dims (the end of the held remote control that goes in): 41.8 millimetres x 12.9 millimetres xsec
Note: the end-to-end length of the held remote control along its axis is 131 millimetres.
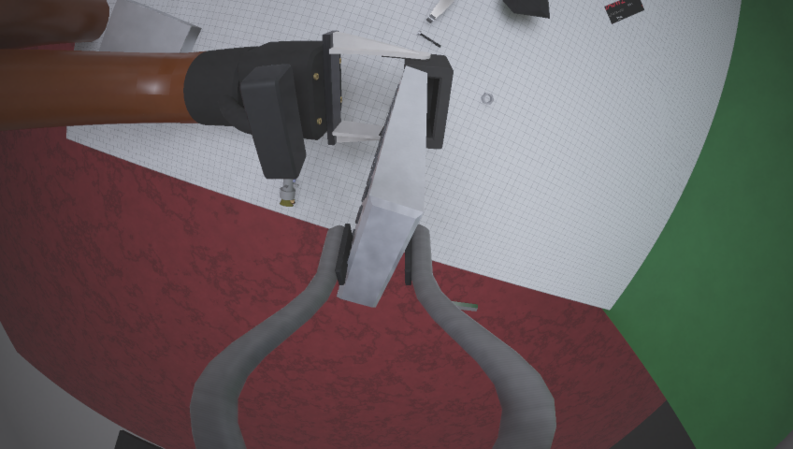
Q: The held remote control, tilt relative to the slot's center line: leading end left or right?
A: Right
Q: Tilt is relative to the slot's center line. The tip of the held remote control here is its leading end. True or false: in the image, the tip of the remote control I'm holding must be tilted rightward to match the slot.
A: False
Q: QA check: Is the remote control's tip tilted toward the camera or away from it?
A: The tip is tilted 2° away from the camera.
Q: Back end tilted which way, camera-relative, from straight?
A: Toward the camera.
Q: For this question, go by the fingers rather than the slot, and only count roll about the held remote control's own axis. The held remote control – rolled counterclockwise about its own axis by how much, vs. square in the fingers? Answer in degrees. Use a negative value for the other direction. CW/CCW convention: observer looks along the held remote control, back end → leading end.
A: -20
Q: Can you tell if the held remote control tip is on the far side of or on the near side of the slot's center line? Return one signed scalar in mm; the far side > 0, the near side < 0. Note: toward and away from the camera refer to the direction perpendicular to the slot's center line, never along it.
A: -12
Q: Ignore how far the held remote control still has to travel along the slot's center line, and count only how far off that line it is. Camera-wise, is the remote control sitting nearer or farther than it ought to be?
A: nearer
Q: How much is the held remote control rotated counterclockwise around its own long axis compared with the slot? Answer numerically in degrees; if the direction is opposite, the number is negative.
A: -15
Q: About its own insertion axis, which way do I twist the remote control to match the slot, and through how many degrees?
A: Counterclockwise, through 15 degrees.
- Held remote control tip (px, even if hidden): [405, 99]
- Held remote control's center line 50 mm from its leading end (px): [398, 133]
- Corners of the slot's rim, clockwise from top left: [416, 77], [439, 79], [432, 139], [411, 137]
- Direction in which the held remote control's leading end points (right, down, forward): [0.09, -0.66, 0.75]
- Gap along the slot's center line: 10 mm
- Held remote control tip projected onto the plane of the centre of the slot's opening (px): [405, 94]
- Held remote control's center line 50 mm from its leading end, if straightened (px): [404, 137]
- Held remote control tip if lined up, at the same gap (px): [425, 115]
